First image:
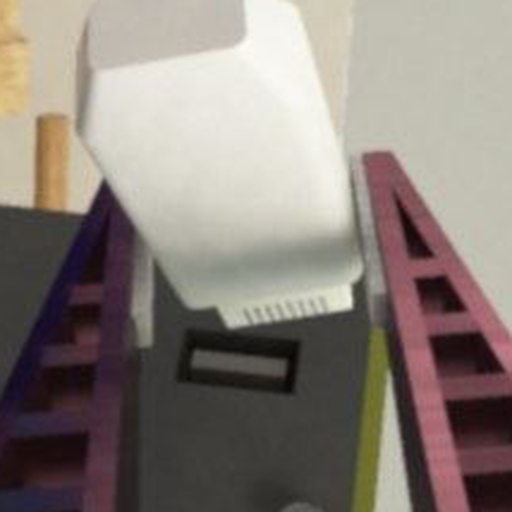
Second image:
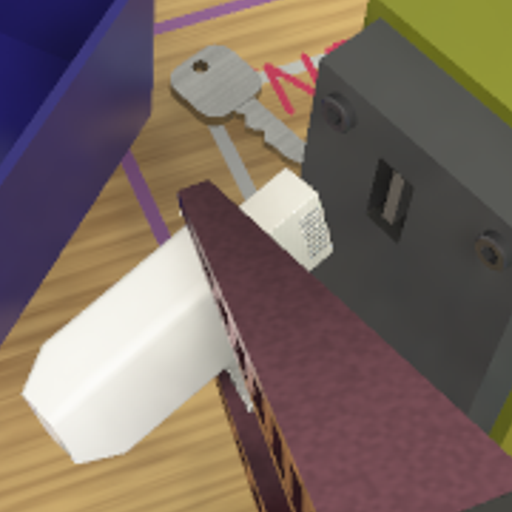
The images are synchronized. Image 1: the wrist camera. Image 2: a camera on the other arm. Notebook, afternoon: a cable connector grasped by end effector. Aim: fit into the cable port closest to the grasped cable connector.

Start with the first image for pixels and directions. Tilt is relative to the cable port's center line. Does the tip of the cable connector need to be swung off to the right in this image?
No.
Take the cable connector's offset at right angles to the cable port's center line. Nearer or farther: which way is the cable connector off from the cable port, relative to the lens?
Farther
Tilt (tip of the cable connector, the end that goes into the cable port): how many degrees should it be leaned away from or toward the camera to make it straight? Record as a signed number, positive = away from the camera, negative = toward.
3°
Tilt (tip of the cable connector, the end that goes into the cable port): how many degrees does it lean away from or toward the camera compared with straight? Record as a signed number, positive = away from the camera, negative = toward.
-3°
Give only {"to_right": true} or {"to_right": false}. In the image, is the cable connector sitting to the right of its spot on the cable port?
{"to_right": true}
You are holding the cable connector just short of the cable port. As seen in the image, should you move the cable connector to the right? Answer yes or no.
No
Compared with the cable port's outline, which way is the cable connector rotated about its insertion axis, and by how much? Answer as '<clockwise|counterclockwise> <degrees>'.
counterclockwise 12
